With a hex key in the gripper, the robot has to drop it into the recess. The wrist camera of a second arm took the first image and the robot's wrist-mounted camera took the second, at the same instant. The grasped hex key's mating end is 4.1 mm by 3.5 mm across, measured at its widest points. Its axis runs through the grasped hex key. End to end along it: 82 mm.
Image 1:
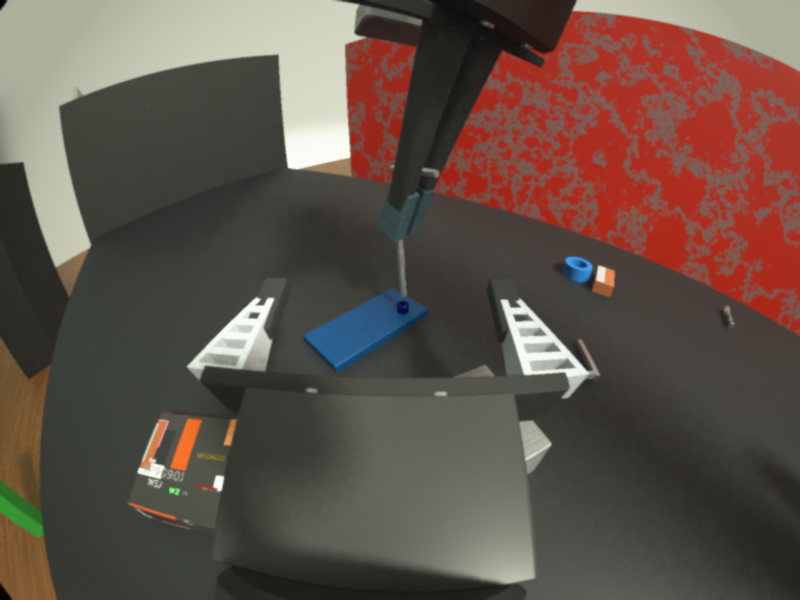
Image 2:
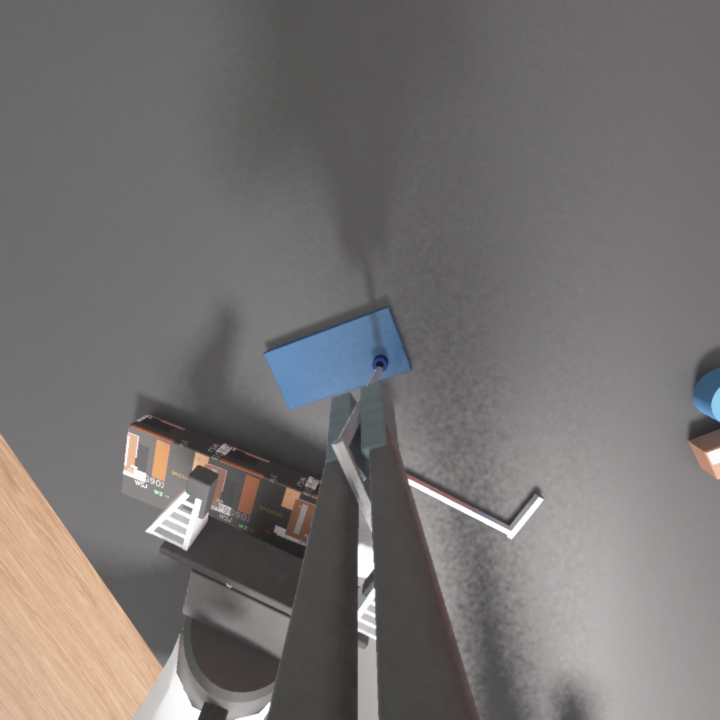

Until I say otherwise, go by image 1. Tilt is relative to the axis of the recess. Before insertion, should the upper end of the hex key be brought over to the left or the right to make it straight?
right
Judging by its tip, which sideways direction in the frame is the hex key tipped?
Right
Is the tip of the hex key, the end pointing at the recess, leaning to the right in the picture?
Yes
